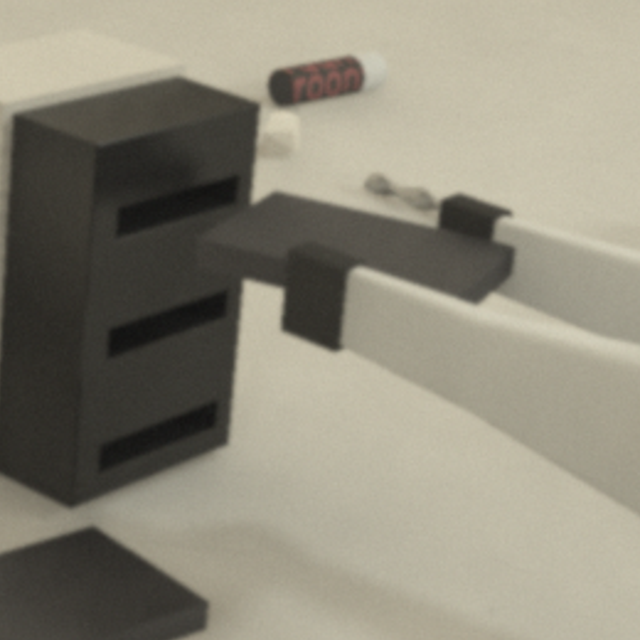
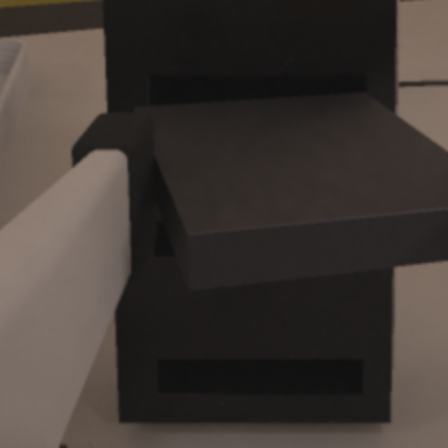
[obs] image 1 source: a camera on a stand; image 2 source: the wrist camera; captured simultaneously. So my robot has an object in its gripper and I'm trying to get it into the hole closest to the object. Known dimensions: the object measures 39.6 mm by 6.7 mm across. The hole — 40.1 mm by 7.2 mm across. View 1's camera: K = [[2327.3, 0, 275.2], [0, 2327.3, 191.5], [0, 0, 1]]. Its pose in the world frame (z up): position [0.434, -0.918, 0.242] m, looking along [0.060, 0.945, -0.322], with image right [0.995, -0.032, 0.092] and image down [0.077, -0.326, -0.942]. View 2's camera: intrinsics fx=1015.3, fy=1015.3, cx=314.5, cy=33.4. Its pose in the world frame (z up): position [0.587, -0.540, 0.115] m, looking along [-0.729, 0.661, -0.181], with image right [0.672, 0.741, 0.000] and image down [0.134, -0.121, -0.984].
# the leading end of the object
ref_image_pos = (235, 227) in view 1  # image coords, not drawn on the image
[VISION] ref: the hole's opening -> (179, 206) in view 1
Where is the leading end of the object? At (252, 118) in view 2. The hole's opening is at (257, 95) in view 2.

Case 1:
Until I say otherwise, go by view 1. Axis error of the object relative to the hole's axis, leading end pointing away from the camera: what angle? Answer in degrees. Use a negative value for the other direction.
-14

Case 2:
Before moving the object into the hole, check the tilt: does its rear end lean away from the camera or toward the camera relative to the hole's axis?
away

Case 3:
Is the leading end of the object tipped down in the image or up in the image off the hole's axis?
down
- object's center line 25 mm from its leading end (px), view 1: (339, 252)
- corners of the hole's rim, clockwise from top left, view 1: (118, 208), (239, 174), (236, 204), (116, 240)
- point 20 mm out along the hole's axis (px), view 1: (246, 232)
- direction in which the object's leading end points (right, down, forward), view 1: [-0.90, -0.21, 0.37]
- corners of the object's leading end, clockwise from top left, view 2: (134, 107), (364, 91), (363, 129), (135, 146)
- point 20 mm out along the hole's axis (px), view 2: (250, 124)
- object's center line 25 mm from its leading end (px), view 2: (288, 160)
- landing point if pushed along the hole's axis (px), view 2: (258, 95)
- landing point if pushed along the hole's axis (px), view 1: (180, 206)
